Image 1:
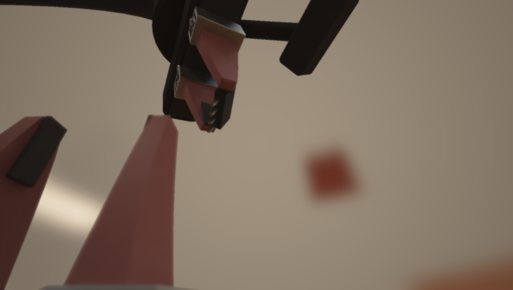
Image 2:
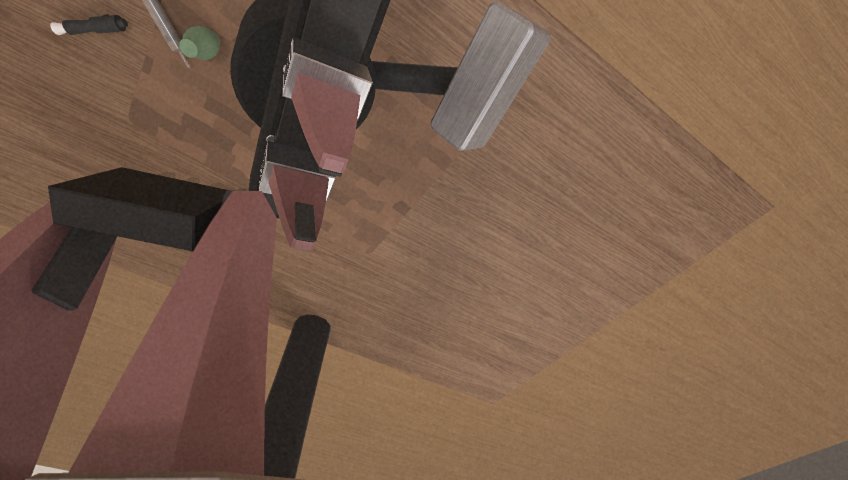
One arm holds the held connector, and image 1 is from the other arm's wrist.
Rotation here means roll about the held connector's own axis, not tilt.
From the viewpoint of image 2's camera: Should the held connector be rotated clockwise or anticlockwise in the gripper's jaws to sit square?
Anticlockwise

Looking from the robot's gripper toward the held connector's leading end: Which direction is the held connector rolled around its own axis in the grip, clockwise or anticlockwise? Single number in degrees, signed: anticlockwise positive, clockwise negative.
-14

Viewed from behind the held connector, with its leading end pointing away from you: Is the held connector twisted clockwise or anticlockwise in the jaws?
Clockwise

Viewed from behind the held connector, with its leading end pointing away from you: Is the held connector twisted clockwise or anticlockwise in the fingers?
Clockwise
